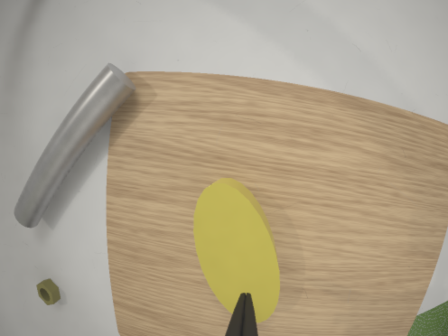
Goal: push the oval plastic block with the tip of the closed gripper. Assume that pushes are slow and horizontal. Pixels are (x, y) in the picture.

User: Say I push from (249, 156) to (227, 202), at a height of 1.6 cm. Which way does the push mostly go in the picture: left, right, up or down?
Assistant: down

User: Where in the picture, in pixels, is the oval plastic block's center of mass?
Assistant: (239, 252)

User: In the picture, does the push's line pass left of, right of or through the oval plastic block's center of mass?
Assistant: Left of it

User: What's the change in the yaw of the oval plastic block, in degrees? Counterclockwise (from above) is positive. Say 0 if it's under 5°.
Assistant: 10
